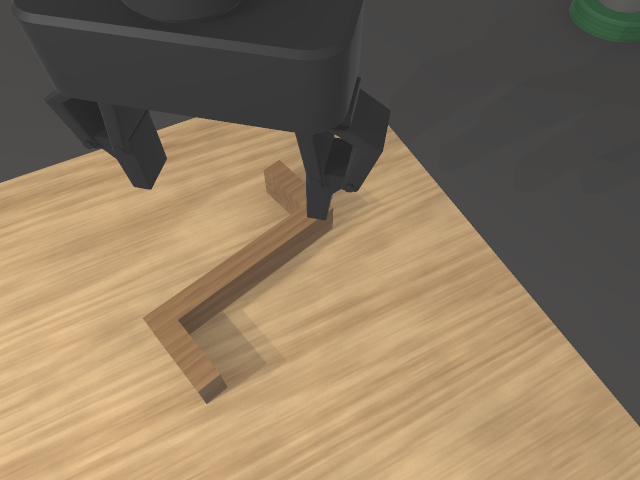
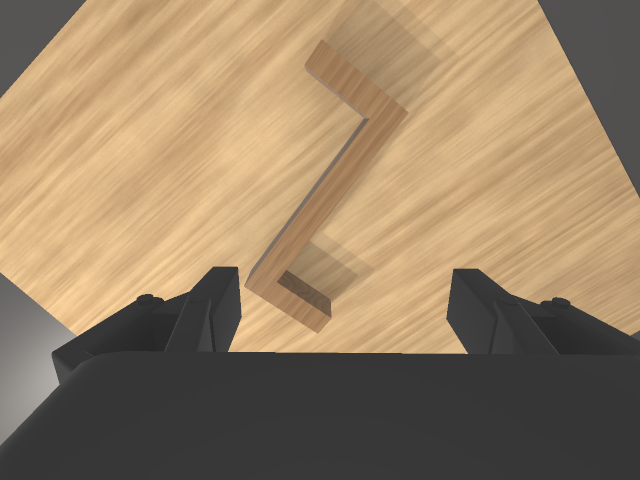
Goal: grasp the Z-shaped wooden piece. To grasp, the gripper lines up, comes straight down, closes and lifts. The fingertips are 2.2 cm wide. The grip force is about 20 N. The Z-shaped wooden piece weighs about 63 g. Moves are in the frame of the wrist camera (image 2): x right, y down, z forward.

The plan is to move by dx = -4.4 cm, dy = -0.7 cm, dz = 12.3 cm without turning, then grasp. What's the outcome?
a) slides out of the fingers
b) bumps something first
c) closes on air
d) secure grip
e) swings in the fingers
d
